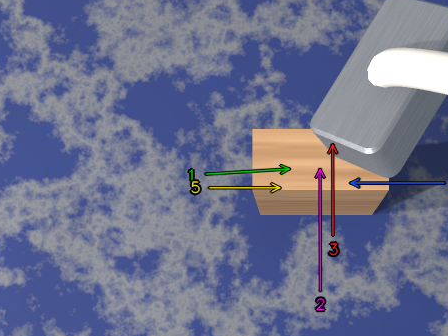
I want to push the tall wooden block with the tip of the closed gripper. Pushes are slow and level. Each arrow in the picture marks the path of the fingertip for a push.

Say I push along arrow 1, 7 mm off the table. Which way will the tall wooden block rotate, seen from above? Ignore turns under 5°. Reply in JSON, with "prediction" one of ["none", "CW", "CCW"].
{"prediction": "CW"}
